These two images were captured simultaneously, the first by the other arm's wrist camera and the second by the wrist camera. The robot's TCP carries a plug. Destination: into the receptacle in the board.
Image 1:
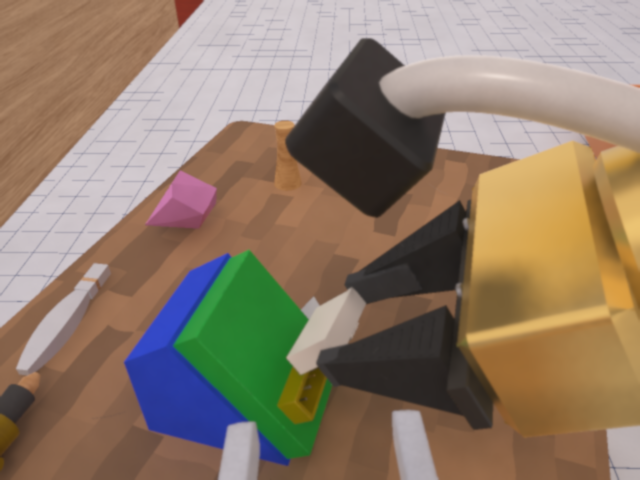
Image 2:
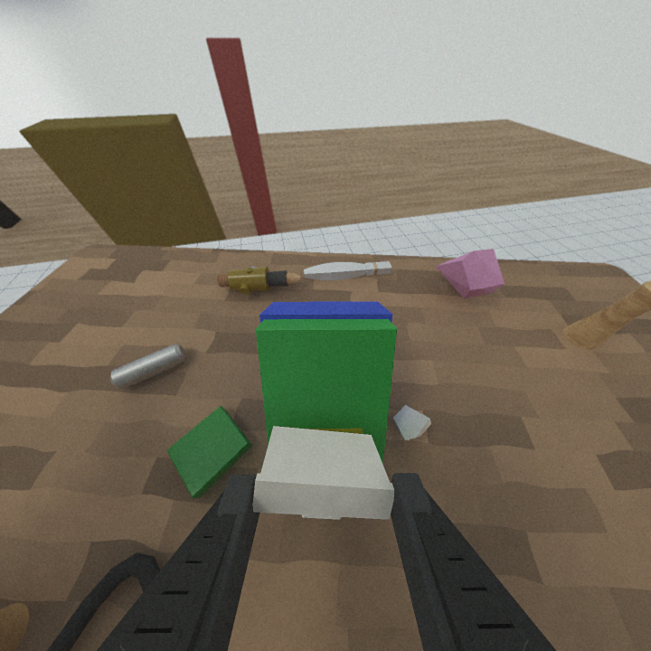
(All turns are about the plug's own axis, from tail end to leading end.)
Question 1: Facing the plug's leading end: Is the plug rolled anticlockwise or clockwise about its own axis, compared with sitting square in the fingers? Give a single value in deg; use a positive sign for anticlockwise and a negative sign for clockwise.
9
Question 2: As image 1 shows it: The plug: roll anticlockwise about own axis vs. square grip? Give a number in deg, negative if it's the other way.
-9
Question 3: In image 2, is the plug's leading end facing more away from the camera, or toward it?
away
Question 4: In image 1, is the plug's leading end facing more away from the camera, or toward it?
away
